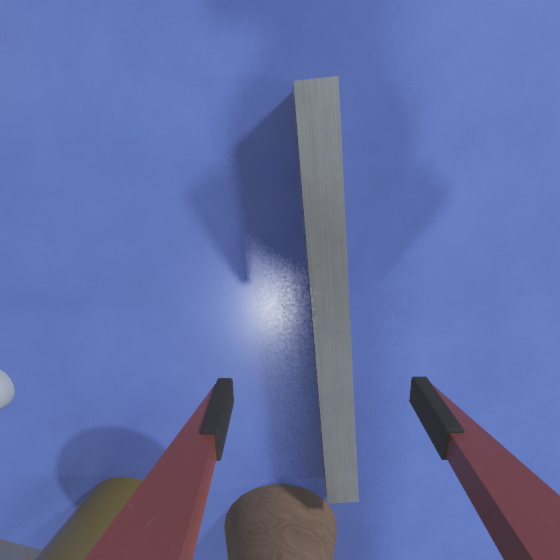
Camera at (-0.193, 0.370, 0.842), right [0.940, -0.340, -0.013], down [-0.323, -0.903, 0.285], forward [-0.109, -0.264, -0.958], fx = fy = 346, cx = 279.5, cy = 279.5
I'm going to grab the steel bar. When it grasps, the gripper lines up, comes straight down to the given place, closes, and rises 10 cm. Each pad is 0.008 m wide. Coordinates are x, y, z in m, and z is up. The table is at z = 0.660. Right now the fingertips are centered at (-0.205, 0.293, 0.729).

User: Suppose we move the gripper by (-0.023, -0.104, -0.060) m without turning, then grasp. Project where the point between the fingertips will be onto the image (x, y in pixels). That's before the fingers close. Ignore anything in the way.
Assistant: (327, 479)

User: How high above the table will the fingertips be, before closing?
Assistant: 0.008 m

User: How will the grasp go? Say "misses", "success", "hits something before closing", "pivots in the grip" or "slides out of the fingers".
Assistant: pivots in the grip
